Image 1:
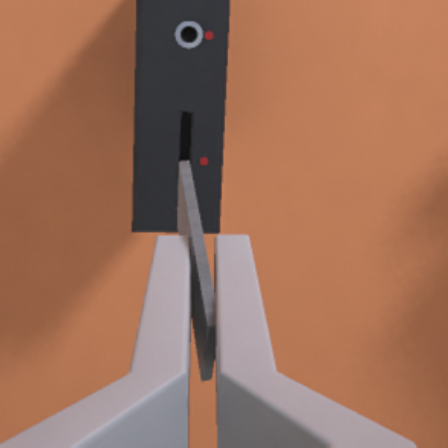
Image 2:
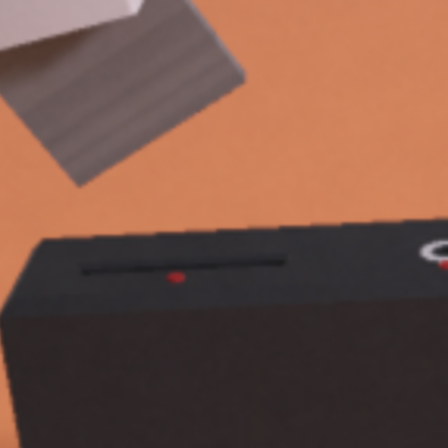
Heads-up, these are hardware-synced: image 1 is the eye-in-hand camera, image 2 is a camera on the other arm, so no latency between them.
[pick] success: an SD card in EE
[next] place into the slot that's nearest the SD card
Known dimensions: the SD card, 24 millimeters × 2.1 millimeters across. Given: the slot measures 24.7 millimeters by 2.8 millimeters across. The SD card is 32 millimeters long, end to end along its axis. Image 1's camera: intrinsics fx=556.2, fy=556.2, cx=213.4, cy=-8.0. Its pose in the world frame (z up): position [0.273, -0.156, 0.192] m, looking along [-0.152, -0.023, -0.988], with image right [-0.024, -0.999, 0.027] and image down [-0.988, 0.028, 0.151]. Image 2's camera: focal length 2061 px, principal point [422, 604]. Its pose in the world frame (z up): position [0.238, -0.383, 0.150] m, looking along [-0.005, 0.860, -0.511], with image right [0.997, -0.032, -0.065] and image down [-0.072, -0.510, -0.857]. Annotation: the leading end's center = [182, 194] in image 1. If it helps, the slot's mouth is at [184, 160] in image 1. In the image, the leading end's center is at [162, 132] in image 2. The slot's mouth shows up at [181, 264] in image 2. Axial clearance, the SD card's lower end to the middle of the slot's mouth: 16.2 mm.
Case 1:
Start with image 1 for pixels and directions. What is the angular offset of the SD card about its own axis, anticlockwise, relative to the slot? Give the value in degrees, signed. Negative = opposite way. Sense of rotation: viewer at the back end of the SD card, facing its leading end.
2

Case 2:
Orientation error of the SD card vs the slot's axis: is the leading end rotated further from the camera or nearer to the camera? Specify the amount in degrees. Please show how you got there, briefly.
If it were straight, the SD card would be seen about 29° from end-on
It's seen about 58° from end-on
Its back end leans 58 - 29 = 29° further from the camera, so its leading end points nearer to the camera
Answer: nearer, 29°

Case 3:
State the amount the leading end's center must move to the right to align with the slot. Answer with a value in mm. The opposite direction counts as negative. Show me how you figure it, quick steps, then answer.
Leading end at [182, 194], slot at [184, 160]
Gap along the axis ≈ 16.2 mm
Pushed straight in, it lands at [184, 160]
Its miss has a component of 0.0 px to the left
Scale that way ≈ 4.03 px/mm
Offset = 0.0 / 4.03 = 0.0 mm
Answer: 0.0

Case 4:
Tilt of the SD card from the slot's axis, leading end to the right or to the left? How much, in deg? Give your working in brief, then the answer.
Leading end at [182, 194]
30 mm back along its center line: [208, 343]
If it were straight, that would be at [177, 286]
The difference has a component of 34.8 px to the right
At about 5.81 px/mm, that's 34.8 / 5.81 = 6.0 mm
Its back end leans asin(6.0 / 30) = 12° that way, so its leading end points to the left
Answer: left, 12°
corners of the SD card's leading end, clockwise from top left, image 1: [179, 161], [189, 160], [185, 223], [177, 224]
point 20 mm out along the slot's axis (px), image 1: [182, 202]
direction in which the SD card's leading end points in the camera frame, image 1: [-0.19, -0.60, 0.77]
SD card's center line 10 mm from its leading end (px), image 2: [108, 65]
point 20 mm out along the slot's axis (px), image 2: [159, 99]
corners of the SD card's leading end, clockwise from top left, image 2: [80, 180], [247, 74], [247, 82], [79, 189]
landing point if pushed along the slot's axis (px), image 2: [179, 264]

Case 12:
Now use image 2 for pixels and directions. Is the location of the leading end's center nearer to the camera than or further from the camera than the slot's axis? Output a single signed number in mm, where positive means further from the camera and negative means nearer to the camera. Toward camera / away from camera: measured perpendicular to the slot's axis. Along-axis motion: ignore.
0.0
